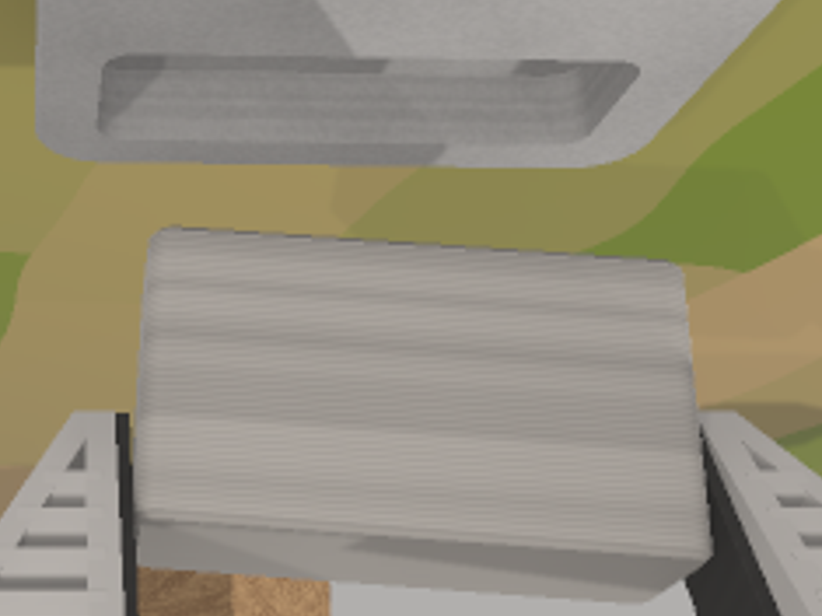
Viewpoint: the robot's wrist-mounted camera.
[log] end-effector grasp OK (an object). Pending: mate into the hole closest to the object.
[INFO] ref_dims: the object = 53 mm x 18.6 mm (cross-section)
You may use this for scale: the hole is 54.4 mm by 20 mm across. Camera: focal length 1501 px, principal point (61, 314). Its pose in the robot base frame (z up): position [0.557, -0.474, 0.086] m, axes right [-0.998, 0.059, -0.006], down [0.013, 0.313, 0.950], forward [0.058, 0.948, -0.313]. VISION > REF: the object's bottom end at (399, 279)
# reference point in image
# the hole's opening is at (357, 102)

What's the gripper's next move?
Swing the object's back end 3° right and 7° farther from the camera, pivoting on its leading end. Move the object 3.2 mm left and 5.0 mm closer to the camera. Then guide it straight in.
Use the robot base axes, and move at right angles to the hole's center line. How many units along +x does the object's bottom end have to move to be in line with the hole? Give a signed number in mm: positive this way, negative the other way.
3.9
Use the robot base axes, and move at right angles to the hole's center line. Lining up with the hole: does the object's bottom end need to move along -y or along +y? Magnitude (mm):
-y, 4.4 mm
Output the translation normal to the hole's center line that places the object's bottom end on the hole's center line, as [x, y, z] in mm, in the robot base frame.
[3.9, -4.4, 0.0]
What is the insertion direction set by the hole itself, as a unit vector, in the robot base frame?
[0.00, 0.00, -1.00]
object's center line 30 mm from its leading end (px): (404, 560)
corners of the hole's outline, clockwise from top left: (103, 53), (650, 61), (580, 146), (94, 139)
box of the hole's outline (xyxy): [94, 53, 650, 146]
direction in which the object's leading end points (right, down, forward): [0.08, -0.91, 0.41]
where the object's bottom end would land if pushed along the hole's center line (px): (388, 120)
